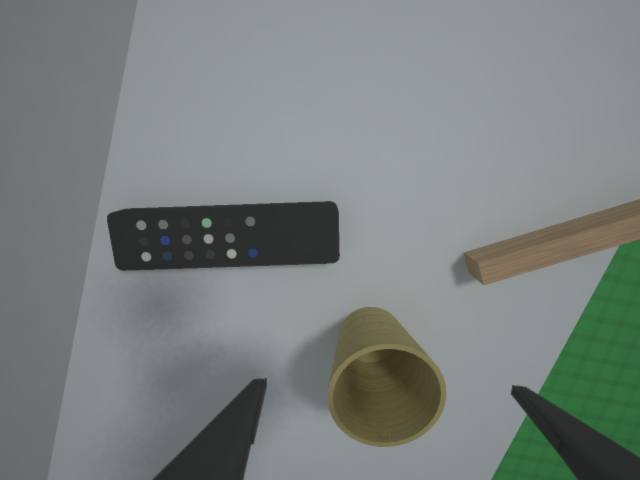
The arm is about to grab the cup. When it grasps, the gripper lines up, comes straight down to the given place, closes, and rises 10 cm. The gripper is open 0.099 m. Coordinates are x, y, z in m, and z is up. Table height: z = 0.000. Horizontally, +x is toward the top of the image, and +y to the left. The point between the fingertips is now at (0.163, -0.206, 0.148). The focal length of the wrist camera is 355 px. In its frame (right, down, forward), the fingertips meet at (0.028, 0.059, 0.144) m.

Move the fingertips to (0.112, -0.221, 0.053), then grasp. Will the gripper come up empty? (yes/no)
no

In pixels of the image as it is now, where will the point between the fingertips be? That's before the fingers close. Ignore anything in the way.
(382, 362)

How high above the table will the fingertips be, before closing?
0.053 m

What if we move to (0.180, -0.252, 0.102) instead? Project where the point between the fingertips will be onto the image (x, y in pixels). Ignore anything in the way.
(463, 299)

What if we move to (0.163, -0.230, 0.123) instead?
(430, 352)
